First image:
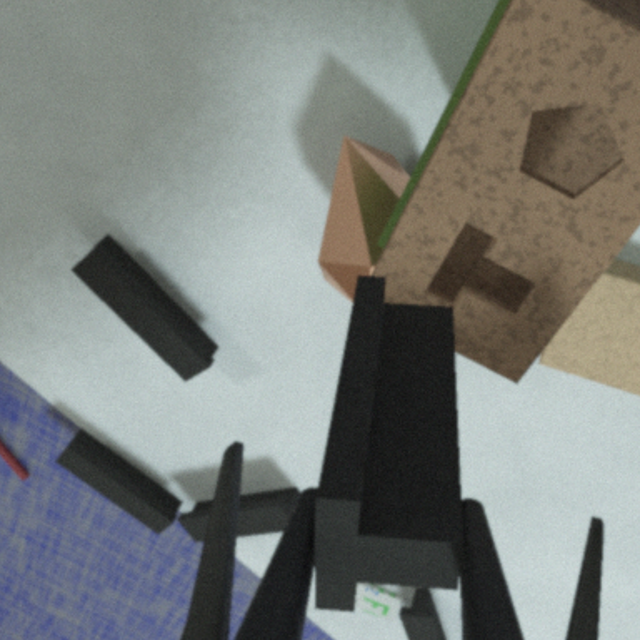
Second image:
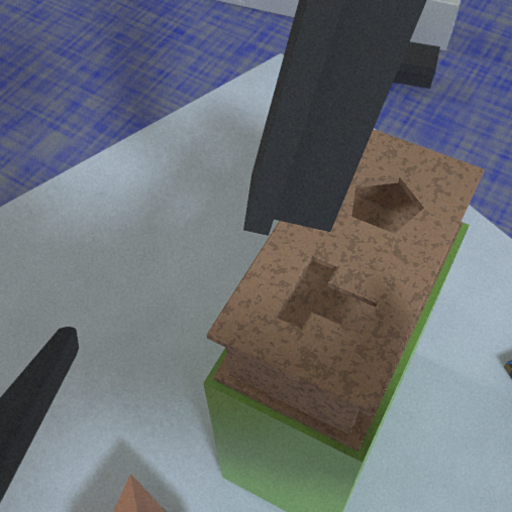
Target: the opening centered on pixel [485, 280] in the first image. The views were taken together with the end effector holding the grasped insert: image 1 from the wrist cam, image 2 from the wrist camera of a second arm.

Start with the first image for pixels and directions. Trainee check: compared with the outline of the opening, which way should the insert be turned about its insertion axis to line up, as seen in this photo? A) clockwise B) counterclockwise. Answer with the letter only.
A
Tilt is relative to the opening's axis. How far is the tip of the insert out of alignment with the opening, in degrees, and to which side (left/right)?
9 degrees, left
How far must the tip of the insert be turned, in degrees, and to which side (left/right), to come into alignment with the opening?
9 degrees, right
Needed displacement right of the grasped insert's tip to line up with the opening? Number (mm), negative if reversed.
12
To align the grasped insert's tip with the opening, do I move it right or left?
Right
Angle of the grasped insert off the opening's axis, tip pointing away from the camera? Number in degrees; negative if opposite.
14
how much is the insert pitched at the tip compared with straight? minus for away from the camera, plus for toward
-14°
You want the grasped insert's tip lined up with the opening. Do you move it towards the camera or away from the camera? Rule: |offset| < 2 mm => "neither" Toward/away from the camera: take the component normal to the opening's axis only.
Away
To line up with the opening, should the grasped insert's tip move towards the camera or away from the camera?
Away
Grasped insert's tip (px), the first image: (403, 322)
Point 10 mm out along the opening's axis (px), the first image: (476, 307)
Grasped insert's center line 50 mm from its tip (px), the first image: (392, 485)
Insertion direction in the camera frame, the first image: [0.29, -0.65, 0.70]
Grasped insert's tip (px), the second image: (289, 210)
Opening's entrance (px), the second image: (332, 300)
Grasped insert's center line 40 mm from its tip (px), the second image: (351, 29)
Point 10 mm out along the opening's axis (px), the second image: (335, 277)
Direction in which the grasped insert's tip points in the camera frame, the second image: [-0.22, 0.66, 0.72]
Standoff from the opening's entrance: 25 mm
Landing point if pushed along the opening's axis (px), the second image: (286, 277)
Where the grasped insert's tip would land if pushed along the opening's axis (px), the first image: (434, 249)
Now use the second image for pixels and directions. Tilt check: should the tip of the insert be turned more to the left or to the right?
right
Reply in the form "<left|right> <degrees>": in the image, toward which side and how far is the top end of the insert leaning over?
right 12
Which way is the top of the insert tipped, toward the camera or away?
away
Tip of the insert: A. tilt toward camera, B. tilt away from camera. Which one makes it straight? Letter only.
B
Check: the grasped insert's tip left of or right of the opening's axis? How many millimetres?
Left, 11 mm
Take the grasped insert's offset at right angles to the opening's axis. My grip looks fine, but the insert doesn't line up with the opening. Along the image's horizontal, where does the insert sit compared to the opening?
To the left of it.
